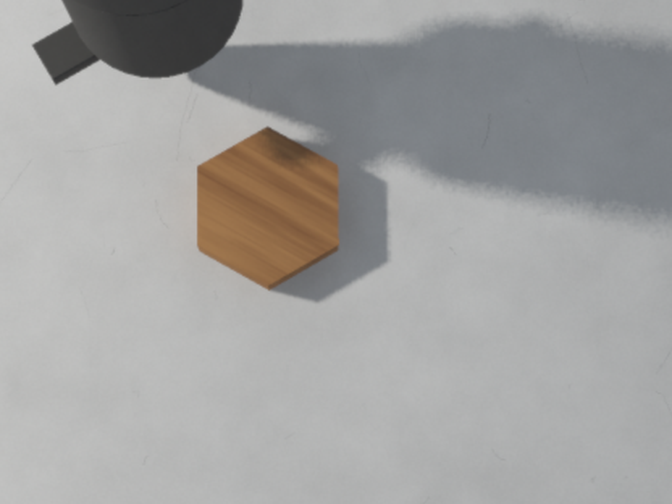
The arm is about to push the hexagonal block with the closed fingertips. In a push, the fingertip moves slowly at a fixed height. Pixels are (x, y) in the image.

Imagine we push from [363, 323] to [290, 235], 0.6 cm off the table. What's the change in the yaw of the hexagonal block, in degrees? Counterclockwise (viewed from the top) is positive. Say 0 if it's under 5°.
0
